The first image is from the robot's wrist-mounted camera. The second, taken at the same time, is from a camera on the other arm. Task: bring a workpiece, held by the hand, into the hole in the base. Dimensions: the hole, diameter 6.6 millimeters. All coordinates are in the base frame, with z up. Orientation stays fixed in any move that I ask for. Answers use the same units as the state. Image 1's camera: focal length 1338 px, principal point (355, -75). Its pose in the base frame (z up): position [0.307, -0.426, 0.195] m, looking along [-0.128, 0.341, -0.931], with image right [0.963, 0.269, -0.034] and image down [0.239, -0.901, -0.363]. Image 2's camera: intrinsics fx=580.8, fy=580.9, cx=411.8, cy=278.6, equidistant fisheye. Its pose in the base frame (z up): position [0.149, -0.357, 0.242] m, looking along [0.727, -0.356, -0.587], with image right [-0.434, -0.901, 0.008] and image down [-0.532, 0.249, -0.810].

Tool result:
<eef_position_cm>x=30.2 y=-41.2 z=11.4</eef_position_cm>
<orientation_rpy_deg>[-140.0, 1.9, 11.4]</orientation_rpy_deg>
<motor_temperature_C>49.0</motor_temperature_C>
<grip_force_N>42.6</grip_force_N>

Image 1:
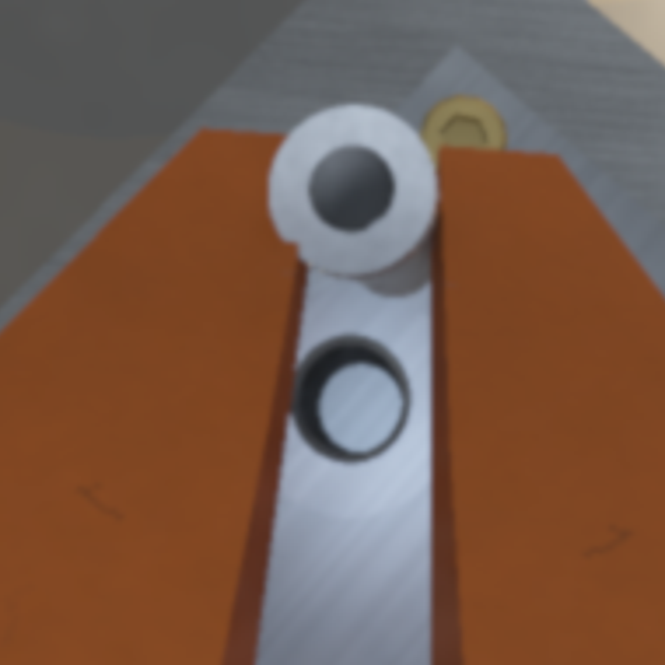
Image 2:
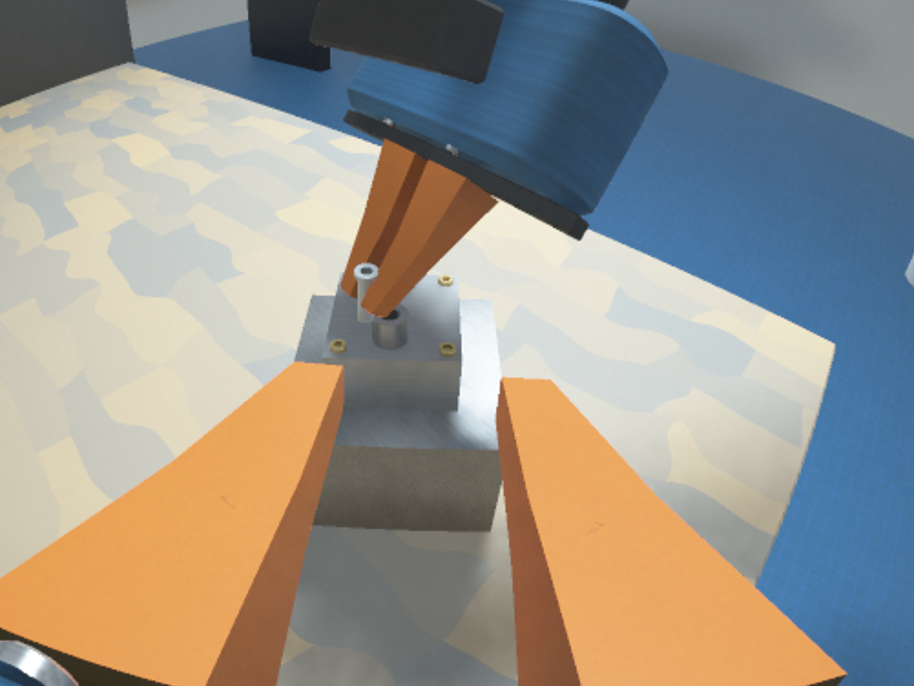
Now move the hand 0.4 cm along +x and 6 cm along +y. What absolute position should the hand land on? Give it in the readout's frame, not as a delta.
x=30.6 y=-35.2 z=11.4
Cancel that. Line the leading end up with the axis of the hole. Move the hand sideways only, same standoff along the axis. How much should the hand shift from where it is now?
x=0.0 y=-1.0 z=0.0
